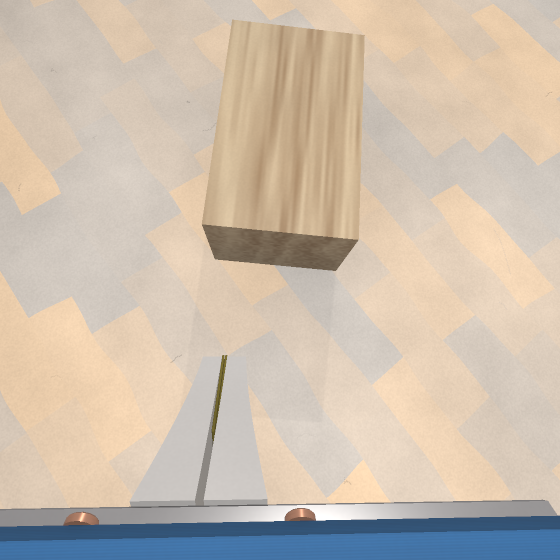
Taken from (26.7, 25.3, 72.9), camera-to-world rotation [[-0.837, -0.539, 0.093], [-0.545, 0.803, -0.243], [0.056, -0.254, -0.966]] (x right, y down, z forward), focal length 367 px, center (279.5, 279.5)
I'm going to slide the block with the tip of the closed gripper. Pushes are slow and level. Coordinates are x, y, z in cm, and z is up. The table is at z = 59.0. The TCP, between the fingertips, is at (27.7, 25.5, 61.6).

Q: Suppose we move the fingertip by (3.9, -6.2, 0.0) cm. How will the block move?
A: It slides, and turns clockwise by about 15° (seen from above).

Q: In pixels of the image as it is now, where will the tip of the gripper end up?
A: (236, 149)

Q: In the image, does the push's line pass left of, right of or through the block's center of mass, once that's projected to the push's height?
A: Left of it

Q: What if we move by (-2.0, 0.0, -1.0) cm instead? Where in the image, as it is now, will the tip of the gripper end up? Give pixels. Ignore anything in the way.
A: (278, 400)
